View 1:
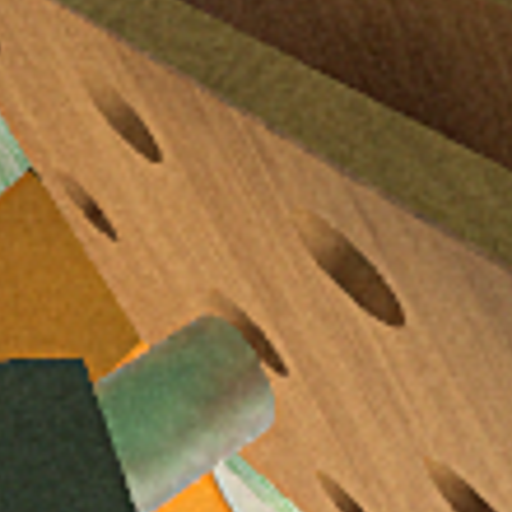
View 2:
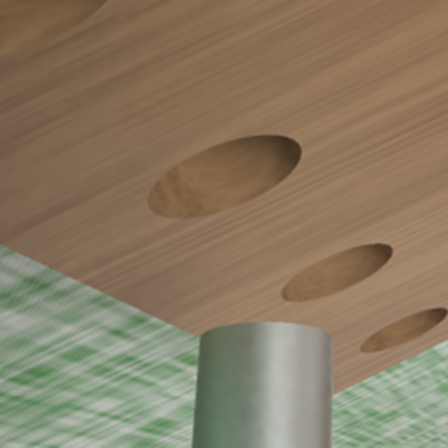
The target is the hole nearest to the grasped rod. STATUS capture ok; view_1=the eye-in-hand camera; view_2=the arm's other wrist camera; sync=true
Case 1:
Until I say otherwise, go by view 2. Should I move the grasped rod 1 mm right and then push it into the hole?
Not yet. Swing the grasped rod's tail end 21.2 deg right, pivoting on its tip. Then make that move, and push it straight in.
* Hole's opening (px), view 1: x=345, y=267
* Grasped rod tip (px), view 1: x=232, y=372
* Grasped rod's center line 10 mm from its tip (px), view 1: x=135, y=437
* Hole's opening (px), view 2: x=226, y=178
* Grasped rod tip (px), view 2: x=266, y=340
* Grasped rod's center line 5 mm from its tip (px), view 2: x=263, y=412
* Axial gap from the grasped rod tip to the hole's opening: 13 mm
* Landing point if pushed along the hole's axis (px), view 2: x=214, y=183
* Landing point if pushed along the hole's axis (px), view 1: x=341, y=258

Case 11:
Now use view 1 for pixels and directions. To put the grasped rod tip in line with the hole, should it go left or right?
Right
